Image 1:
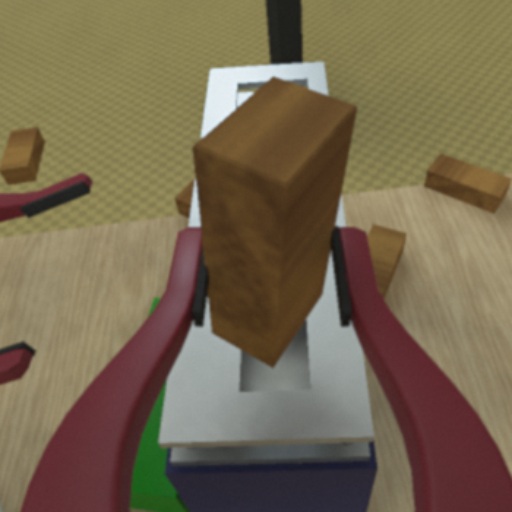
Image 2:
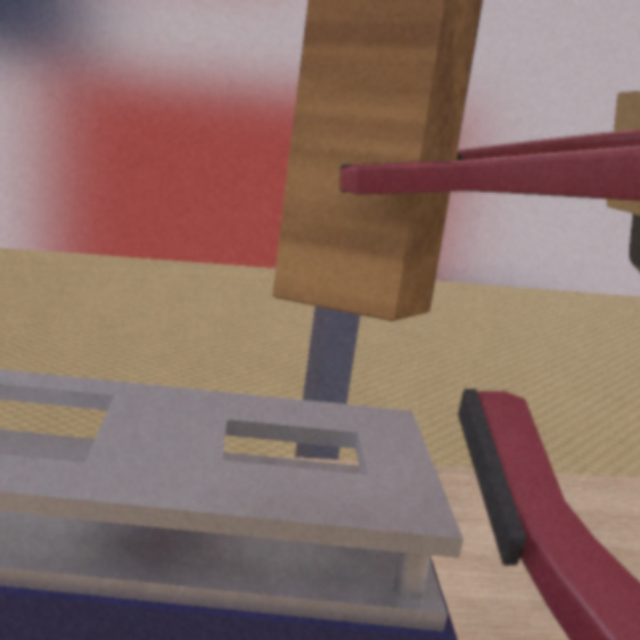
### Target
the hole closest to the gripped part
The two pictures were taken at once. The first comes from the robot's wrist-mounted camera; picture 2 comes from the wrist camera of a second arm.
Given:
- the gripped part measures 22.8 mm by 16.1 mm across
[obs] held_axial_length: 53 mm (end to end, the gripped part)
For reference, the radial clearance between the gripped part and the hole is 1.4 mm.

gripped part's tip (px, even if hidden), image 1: (269, 314)
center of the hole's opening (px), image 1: (274, 347)
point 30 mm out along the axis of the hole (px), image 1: (266, 283)
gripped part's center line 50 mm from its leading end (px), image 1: (278, 141)
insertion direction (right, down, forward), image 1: [0.07, 0.66, 0.75]
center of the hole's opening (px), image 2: (293, 445)
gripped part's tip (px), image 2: (351, 305)
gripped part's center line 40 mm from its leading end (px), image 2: (386, 61)
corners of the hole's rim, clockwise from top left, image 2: (226, 419), (357, 432), (367, 474), (222, 460)
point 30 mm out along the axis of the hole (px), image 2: (314, 287)
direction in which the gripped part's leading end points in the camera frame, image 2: [-0.10, 0.95, 0.28]
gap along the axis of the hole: 27.3 mm
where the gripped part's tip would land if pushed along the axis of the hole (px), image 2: (330, 448)
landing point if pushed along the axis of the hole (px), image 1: (276, 370)
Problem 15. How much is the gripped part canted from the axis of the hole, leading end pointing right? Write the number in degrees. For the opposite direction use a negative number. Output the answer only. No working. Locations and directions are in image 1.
-6
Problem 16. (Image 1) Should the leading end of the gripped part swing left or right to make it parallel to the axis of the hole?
right
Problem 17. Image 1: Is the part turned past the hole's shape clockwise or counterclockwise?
clockwise
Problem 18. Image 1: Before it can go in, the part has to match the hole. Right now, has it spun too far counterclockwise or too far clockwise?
clockwise
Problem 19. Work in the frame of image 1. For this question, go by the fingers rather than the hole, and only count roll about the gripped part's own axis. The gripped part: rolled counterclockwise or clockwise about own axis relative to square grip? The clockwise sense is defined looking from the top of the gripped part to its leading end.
clockwise
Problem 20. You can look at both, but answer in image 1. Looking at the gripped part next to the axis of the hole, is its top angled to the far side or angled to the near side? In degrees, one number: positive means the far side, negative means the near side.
-1
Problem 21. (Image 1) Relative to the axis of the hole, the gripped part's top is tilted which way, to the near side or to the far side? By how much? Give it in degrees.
near side, 1 deg
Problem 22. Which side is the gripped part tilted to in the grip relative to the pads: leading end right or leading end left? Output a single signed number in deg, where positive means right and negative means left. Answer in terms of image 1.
-2
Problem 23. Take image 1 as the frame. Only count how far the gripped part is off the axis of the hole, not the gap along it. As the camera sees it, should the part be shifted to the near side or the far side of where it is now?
the far side
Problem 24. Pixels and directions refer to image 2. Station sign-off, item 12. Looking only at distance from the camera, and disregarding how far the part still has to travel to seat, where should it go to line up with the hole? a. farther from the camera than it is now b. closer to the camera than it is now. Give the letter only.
b
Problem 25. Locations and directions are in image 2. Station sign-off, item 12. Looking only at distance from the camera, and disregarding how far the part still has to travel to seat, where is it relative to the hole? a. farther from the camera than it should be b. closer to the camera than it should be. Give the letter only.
a
